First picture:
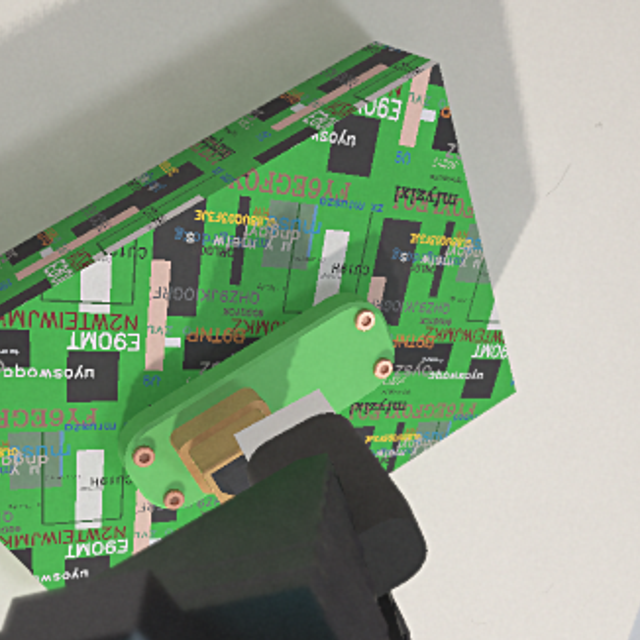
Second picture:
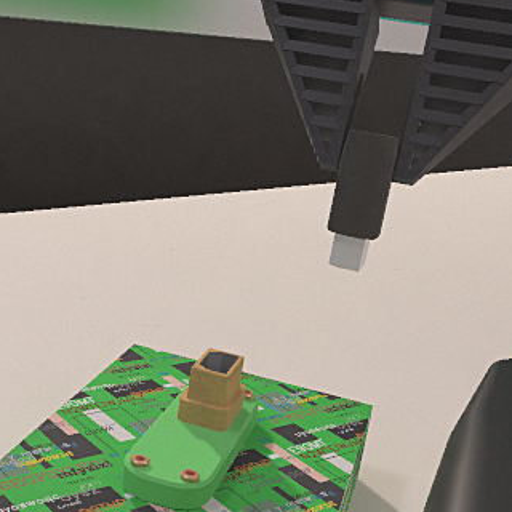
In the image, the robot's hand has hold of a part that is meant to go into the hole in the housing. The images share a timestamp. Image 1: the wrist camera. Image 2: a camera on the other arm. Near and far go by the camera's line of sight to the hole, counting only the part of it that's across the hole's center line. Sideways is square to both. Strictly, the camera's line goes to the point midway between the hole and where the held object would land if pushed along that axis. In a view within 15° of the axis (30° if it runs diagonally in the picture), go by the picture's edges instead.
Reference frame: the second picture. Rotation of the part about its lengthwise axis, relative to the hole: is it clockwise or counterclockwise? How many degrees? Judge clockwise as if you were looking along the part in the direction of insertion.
0°

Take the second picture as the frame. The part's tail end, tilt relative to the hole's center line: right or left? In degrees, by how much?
1° right

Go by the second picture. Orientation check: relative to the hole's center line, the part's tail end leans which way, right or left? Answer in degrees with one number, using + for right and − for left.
1

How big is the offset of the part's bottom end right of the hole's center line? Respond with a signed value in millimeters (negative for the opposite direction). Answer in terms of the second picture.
32

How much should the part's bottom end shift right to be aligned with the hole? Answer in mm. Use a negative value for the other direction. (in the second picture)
-32

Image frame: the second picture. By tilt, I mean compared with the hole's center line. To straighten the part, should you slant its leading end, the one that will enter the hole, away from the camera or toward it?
away

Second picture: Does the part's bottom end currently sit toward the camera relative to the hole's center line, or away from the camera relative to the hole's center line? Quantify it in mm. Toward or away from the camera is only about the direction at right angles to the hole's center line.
10 mm toward

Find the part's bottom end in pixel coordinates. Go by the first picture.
(286, 430)

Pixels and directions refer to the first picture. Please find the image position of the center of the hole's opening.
(250, 469)

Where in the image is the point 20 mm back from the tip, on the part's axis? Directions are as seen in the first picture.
(327, 497)

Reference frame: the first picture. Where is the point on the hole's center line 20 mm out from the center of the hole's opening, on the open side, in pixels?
(286, 516)

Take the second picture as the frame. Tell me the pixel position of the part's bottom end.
(346, 265)

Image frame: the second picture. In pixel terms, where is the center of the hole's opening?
(218, 361)

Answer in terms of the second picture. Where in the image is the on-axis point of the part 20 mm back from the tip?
(361, 195)

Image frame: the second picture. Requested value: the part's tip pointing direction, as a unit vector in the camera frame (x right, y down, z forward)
[-0.17, 0.97, 0.18]

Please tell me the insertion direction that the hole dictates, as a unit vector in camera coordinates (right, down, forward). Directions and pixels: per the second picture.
[-0.13, 0.95, 0.28]

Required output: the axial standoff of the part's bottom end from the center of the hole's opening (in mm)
40

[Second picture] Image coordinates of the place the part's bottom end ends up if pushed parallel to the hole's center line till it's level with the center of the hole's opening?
(320, 394)

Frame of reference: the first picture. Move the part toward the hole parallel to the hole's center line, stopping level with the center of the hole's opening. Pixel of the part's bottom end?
(204, 337)
